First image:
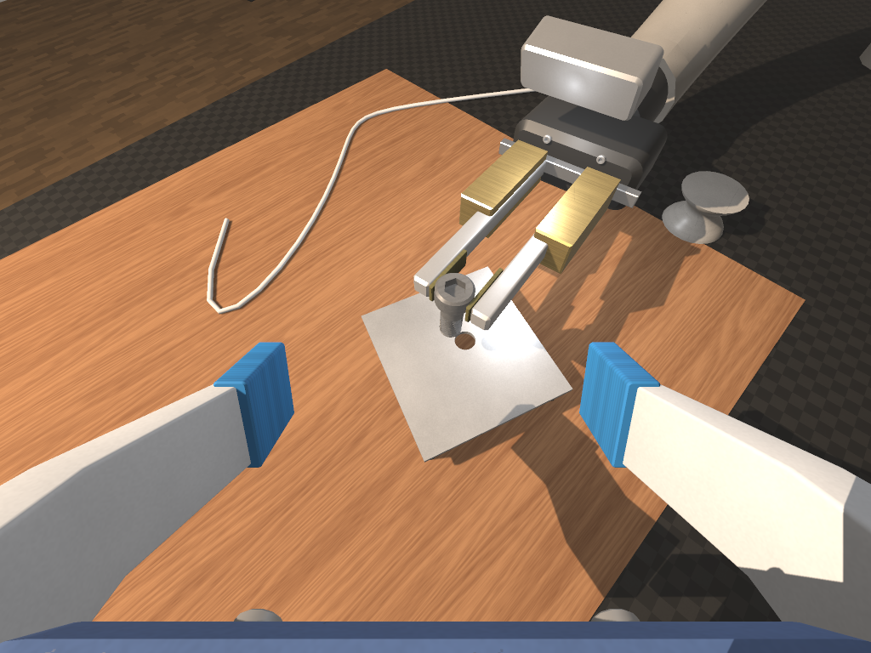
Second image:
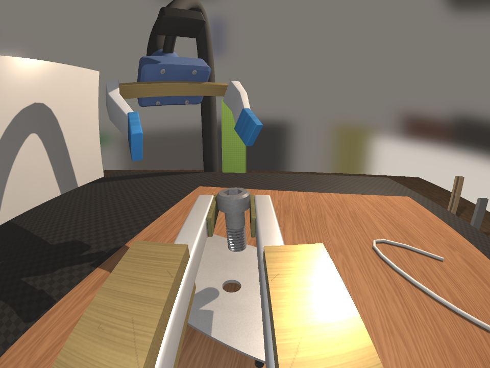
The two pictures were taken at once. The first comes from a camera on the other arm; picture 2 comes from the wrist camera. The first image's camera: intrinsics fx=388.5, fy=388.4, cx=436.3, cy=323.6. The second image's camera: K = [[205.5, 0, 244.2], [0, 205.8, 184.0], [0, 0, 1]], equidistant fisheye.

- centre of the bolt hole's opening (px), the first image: (465, 340)
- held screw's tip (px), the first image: (450, 328)
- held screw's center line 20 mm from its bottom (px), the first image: (452, 307)
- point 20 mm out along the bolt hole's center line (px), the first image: (466, 323)
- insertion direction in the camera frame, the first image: [0.02, 0.51, 0.86]
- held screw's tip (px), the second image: (237, 247)
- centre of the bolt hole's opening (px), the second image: (231, 285)
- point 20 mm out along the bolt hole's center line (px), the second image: (230, 262)
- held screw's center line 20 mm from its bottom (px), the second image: (235, 219)
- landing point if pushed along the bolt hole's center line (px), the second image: (237, 276)
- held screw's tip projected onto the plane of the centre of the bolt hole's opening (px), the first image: (450, 349)
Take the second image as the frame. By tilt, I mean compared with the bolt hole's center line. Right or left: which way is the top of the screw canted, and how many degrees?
Left, 3 degrees
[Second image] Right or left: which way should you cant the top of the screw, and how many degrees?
Right, 3 degrees
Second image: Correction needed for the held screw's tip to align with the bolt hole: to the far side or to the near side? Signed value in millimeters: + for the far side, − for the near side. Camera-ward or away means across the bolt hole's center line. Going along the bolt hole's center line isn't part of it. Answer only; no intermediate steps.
-9.9
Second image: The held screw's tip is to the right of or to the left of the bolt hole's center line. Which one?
right
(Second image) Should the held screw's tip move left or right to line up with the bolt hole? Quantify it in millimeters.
left, 4.5 mm
